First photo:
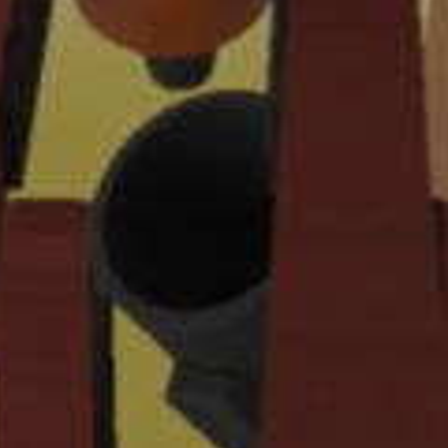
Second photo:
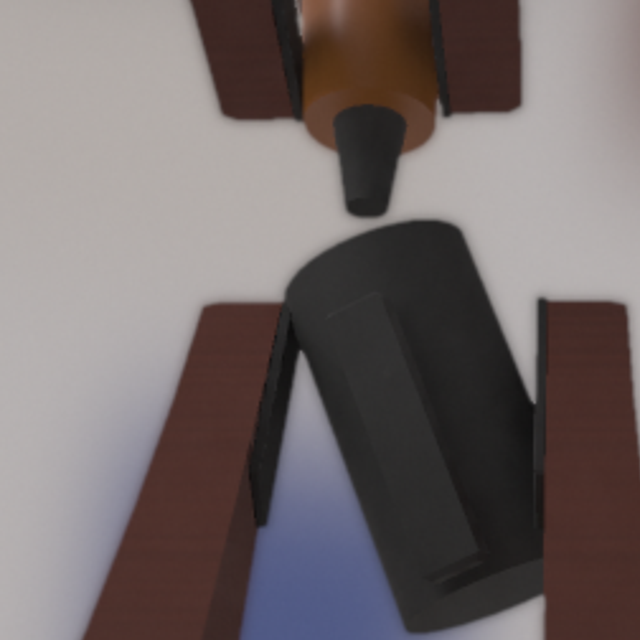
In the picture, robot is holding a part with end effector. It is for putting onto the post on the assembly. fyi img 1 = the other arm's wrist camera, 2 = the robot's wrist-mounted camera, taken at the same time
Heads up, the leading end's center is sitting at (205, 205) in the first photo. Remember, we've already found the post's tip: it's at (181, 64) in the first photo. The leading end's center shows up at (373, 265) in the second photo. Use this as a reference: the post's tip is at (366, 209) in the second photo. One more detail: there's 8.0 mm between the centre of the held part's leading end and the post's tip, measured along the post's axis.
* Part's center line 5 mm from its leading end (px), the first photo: (237, 239)
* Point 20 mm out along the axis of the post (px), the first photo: (196, 251)
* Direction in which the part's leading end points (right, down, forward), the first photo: [-0.36, -0.53, -0.77]
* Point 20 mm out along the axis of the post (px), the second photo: (358, 419)
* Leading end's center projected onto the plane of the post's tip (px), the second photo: (376, 182)
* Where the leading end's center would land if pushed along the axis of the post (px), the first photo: (199, 127)
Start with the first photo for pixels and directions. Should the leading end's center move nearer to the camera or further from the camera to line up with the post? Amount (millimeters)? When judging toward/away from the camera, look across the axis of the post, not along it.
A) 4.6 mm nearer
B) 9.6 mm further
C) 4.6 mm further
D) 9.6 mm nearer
C
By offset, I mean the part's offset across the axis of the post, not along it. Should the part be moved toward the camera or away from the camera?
away from the camera
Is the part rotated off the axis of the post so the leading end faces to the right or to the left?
Left
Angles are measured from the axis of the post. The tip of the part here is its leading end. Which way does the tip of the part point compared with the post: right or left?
Left
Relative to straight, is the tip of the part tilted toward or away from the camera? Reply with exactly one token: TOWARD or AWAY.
TOWARD
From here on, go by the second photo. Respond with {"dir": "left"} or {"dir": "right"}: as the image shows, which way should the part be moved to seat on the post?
{"dir": "left"}
